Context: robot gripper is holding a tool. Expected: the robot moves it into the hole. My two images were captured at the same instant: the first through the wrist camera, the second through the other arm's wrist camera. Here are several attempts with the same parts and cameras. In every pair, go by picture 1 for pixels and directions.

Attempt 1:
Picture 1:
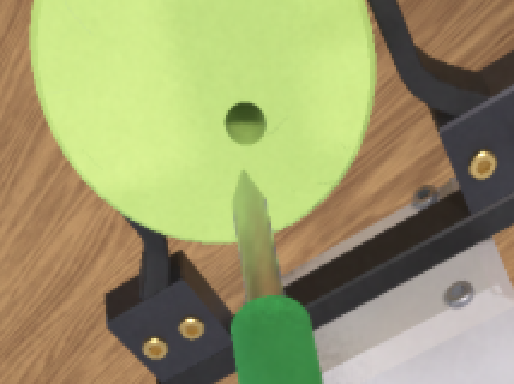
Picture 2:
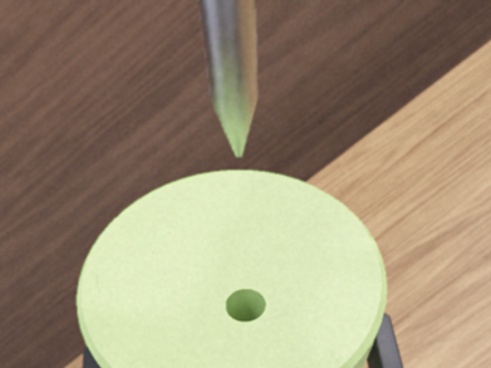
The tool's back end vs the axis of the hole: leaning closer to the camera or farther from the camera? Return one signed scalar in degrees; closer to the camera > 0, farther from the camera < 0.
-6
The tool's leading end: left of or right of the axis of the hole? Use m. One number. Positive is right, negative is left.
-0.0011

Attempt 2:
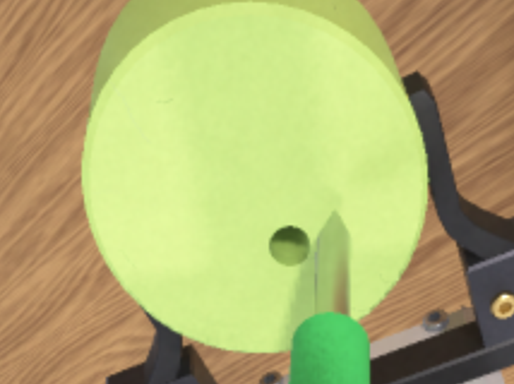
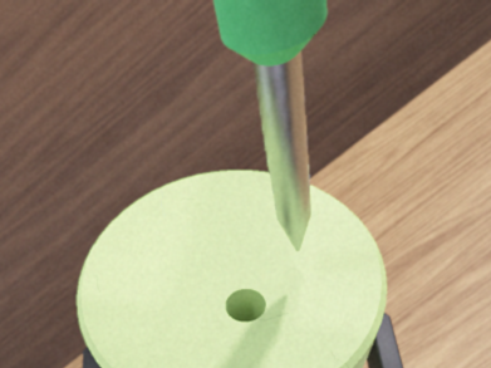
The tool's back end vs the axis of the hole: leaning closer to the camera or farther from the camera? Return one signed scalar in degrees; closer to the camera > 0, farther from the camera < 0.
-2
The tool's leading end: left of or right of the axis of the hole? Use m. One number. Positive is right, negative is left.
0.0064

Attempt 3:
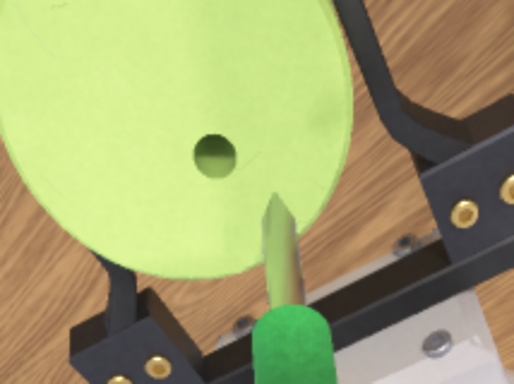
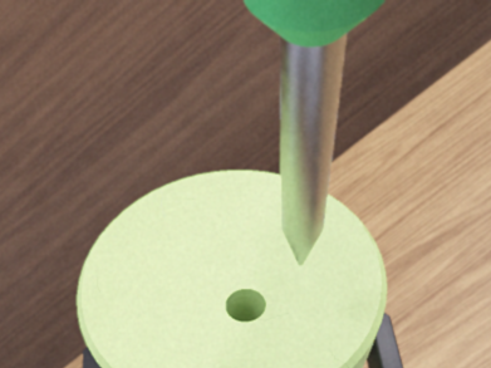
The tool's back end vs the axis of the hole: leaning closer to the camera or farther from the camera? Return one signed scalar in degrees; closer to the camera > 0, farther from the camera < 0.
-6
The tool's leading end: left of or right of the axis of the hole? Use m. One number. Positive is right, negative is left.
0.0069

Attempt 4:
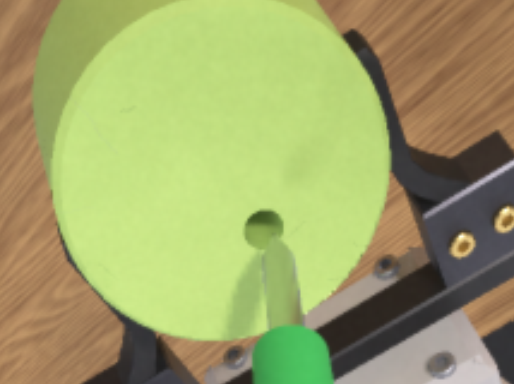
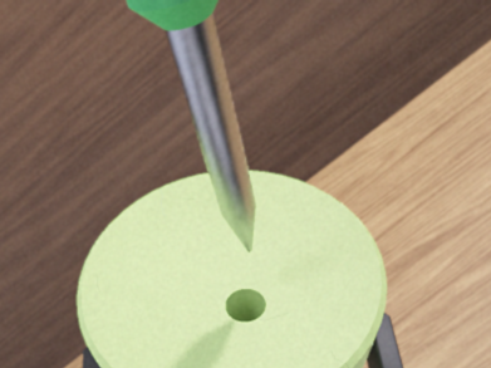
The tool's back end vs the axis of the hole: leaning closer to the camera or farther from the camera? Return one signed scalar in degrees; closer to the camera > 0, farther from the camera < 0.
7

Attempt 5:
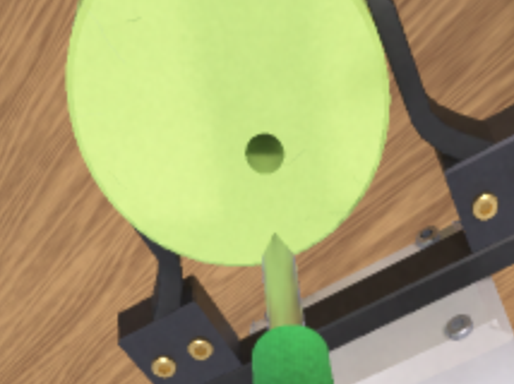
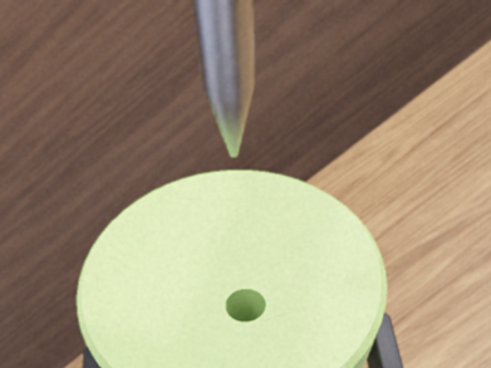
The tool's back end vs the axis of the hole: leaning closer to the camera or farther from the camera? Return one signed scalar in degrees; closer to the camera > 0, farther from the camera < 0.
0
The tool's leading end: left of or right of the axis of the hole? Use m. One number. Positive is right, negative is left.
0.0000

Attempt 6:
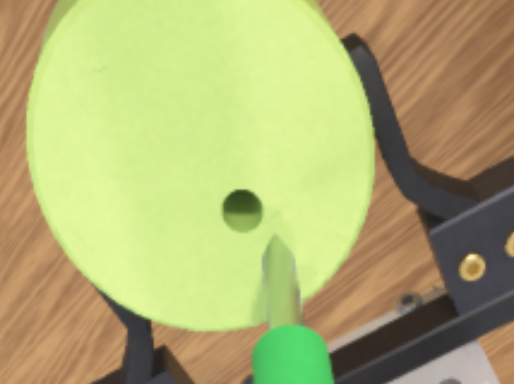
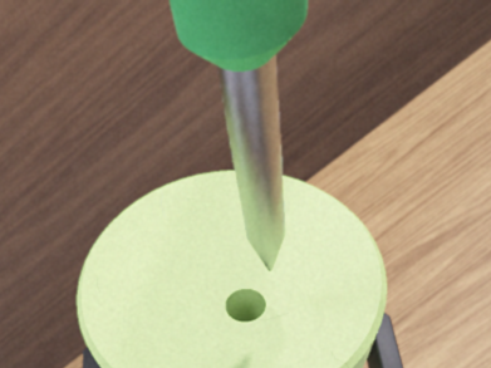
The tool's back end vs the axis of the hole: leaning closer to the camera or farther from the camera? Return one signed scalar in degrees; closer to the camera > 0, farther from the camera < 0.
-4
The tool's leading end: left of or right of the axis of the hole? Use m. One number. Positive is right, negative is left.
0.0033
